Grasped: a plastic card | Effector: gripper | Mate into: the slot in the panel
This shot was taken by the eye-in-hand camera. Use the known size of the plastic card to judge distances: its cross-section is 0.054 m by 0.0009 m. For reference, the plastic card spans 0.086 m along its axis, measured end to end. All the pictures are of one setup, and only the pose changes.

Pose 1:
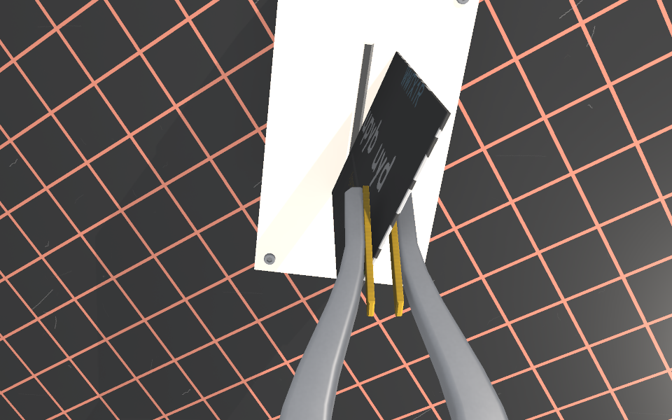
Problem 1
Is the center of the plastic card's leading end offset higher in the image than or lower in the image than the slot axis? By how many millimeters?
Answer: Higher, 0.6 mm
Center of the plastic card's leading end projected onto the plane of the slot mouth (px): (363, 124)

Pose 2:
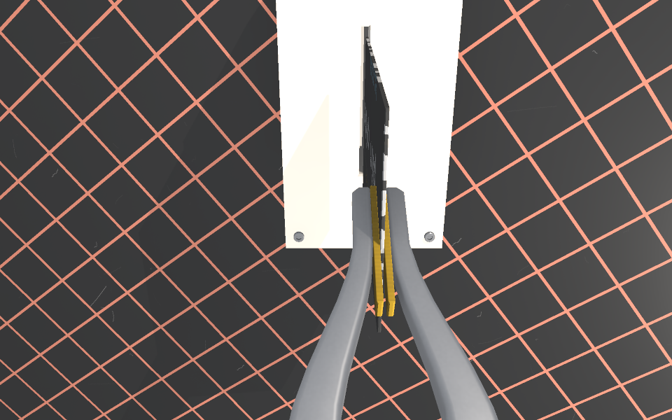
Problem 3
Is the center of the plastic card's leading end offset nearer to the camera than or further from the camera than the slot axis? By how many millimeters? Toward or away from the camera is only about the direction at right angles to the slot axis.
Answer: 0.0 mm
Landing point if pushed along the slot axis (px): (363, 104)

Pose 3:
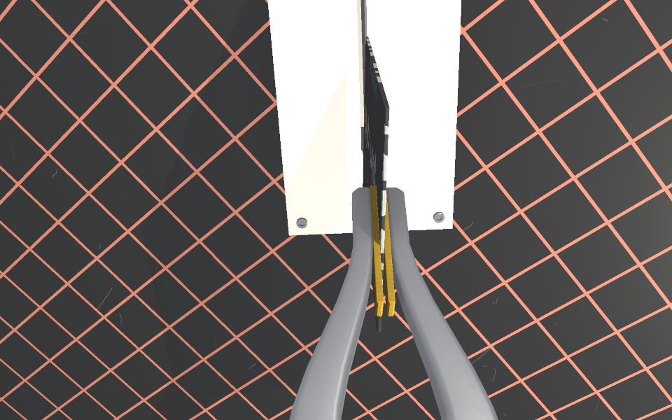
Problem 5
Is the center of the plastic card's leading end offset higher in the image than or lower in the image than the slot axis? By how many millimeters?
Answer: Lower, 11.0 mm
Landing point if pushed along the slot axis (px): (364, 110)

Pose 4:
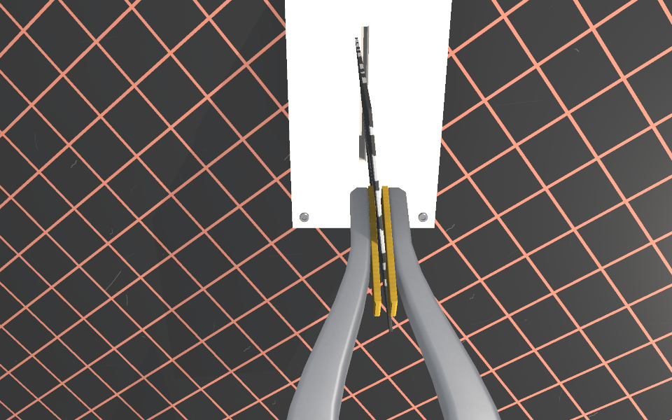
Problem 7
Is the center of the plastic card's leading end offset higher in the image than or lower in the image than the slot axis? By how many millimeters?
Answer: Higher, 3.7 mm
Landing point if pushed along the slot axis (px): (360, 87)
